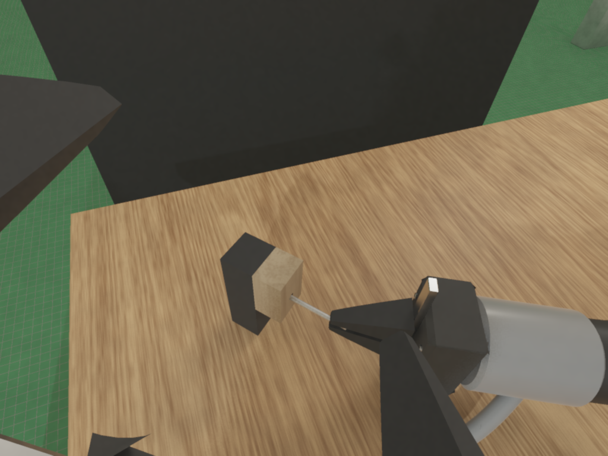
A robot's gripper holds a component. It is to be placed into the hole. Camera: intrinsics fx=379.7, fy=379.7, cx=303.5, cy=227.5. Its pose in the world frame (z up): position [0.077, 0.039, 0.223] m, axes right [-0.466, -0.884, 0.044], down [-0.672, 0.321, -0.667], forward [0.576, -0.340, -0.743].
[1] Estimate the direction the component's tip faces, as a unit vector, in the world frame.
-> [0.85, 0.52, 0.00]

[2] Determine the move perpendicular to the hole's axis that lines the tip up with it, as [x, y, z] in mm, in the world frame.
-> [1.0, -1.6, -0.4]

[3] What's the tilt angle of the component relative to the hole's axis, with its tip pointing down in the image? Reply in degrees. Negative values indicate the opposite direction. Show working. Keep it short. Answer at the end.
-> Tip at (290, 297)
30 mm back along its center line: (324, 315)
If it were straight, that would be at (324, 315)
The difference has a component of 0.3 px down in the image
At about 1.33 px/mm, that's 0.3 / 1.33 = 0.2 mm
Its rear end leans asin(0.2 / 30) = 0° that way
Answer: 0

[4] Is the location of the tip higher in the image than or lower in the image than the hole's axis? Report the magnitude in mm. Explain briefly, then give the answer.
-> Tip at (290, 297), hole at (291, 295)
Gap along the axis ≈ 0.2 mm
Pushed straight in, it lands at (290, 297)
Its miss has a component of 1.9 px down in the image
Scale that way ≈ 1.29 px/mm
Offset = 1.9 / 1.29 = 1.5 mm
Answer: Lower, 1.5 mm
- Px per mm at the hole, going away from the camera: 0.3
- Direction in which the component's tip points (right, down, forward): [-0.86, -0.40, 0.31]
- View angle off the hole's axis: 75°
